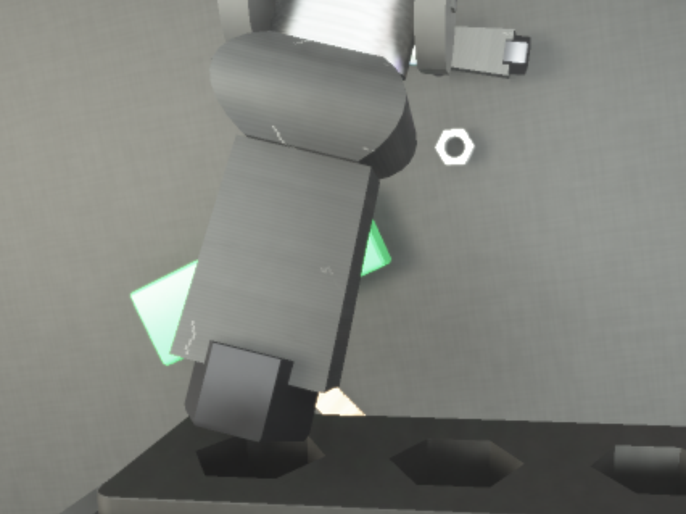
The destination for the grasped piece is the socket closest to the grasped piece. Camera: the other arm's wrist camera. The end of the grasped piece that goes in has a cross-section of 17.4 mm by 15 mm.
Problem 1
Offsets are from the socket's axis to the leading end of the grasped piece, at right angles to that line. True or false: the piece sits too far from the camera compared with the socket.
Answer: False

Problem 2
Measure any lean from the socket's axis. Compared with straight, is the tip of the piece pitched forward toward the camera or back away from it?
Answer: The tip is pitched forward toward the camera.

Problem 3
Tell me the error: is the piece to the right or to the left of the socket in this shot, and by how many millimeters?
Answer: To the left, 2 millimeters

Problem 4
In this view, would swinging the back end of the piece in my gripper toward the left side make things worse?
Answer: No
